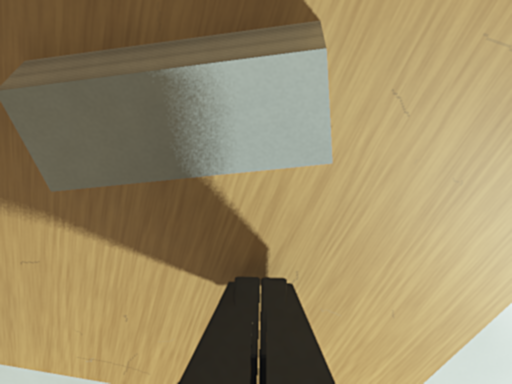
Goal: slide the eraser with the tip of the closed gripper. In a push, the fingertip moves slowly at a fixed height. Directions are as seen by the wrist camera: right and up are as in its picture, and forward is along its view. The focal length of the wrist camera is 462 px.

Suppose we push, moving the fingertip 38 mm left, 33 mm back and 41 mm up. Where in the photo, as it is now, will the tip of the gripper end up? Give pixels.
(72, 126)

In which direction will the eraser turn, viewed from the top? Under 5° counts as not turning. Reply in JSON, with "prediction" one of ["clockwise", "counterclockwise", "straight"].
{"prediction": "clockwise"}
